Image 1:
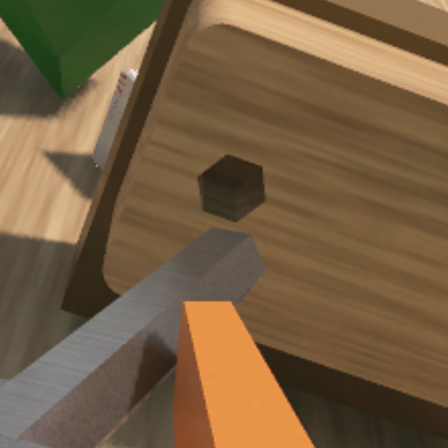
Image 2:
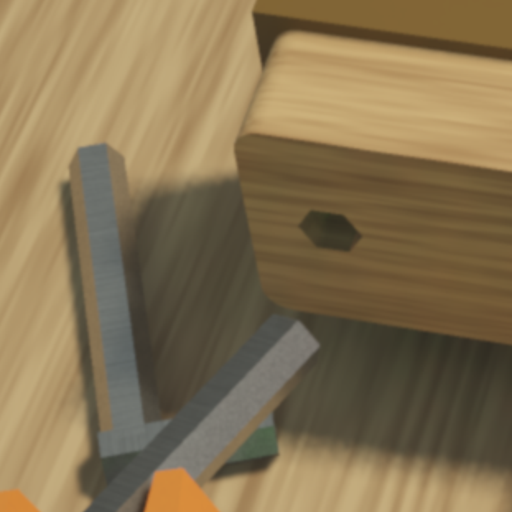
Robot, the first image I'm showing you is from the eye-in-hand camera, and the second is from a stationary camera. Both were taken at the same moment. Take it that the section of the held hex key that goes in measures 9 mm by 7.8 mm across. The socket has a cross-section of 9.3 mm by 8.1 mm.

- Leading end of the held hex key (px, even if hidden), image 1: (228, 262)
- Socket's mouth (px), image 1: (231, 189)
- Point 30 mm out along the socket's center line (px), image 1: (235, 307)
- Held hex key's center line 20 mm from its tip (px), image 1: (168, 316)
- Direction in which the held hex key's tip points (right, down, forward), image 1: [0.43, -0.39, 0.81]
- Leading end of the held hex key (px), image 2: (297, 336)
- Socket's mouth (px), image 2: (330, 231)
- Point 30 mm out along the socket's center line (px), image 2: (269, 405)
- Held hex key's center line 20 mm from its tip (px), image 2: (204, 434)
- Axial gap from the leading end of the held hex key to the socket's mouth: 17.3 mm
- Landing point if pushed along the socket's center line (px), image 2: (331, 238)
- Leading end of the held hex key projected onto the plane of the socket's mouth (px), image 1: (226, 200)
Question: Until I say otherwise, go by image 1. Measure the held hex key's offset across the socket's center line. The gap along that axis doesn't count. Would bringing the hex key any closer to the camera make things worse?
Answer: No
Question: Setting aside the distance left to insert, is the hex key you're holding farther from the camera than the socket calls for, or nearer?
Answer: Farther
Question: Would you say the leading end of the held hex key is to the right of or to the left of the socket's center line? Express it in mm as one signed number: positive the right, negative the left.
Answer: -0.6
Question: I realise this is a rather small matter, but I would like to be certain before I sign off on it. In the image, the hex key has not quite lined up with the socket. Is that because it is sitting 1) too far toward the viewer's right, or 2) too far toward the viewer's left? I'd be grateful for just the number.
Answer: 2
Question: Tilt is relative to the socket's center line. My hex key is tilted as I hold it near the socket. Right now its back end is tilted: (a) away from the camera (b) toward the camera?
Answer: b
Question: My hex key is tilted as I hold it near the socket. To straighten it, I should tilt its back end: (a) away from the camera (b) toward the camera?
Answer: a
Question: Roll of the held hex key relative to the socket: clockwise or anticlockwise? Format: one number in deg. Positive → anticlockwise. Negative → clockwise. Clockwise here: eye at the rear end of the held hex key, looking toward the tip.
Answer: +17
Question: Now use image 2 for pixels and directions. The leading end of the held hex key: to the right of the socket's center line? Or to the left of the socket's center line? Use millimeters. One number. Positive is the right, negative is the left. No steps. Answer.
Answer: +0.5
